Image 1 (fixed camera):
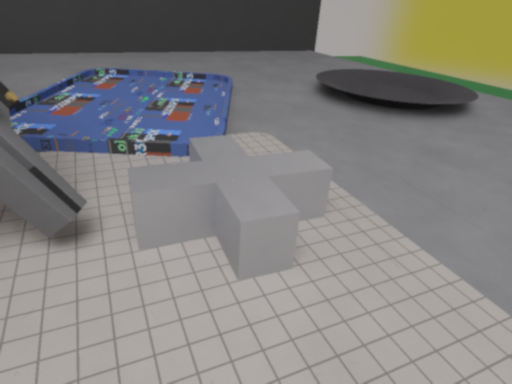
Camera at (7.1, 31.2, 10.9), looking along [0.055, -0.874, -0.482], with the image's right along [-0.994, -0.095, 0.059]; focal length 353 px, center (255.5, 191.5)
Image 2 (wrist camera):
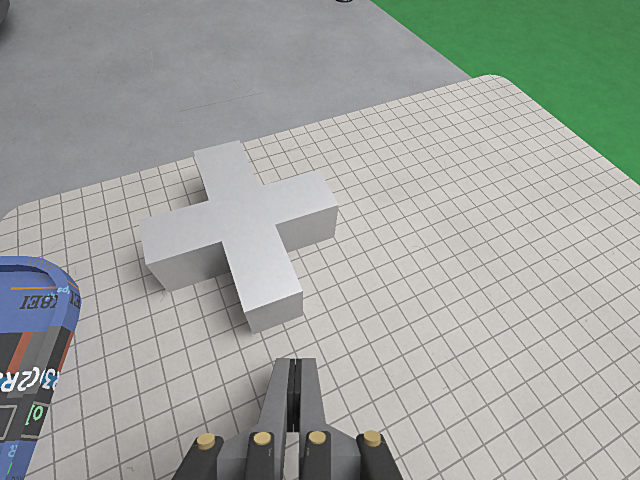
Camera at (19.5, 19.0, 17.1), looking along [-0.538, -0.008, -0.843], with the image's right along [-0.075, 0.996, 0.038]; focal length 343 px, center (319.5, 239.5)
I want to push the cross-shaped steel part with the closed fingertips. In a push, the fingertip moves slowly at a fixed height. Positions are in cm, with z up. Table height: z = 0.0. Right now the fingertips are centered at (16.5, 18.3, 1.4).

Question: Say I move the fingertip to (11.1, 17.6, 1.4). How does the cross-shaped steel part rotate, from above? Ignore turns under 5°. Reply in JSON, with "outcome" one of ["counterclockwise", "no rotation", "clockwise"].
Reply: {"outcome": "counterclockwise"}
